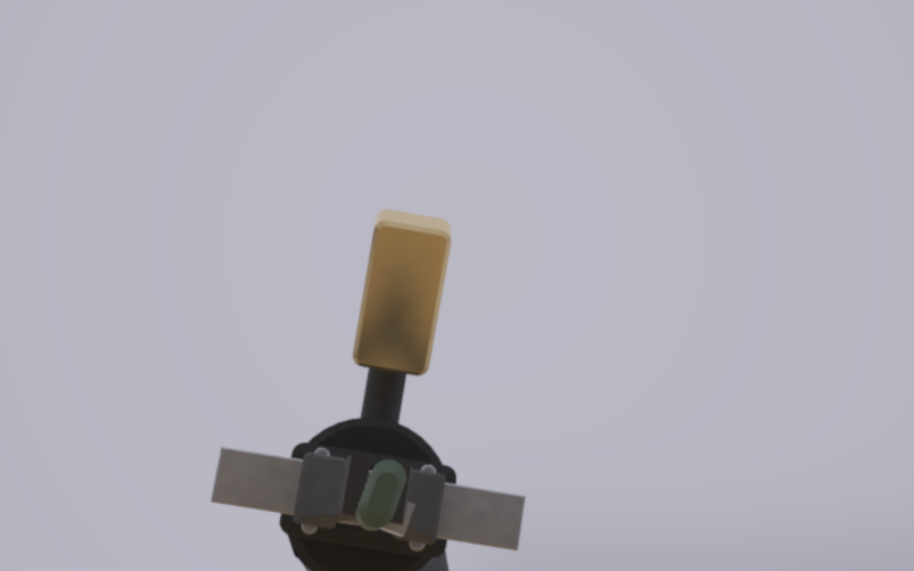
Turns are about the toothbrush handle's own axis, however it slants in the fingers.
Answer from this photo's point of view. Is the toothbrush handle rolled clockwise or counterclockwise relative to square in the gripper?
Clockwise
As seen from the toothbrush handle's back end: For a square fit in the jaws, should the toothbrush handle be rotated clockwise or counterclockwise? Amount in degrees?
Clockwise, 11 degrees
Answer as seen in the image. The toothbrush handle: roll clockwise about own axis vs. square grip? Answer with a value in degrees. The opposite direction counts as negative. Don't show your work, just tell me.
11
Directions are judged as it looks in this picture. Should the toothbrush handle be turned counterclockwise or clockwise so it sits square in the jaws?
Counterclockwise
